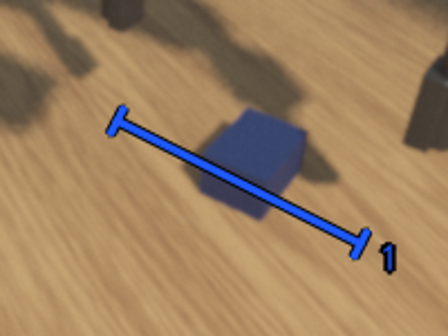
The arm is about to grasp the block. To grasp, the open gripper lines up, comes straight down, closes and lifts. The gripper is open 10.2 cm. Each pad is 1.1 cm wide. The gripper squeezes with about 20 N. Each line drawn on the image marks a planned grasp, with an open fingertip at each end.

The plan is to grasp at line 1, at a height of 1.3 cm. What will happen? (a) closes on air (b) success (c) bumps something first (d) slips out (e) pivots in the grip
b
